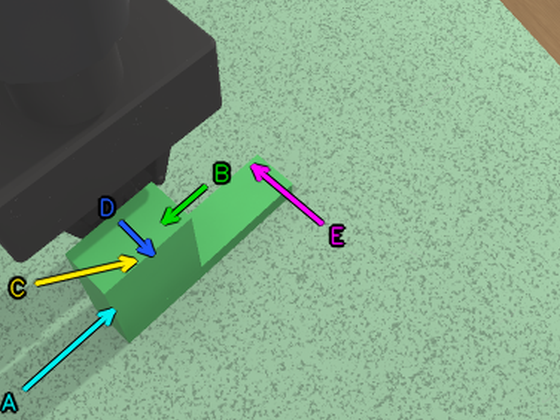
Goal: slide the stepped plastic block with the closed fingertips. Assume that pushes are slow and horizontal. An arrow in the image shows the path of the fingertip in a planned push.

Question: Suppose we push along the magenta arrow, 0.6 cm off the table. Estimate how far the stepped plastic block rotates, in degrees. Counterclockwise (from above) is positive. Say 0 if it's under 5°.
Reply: 23
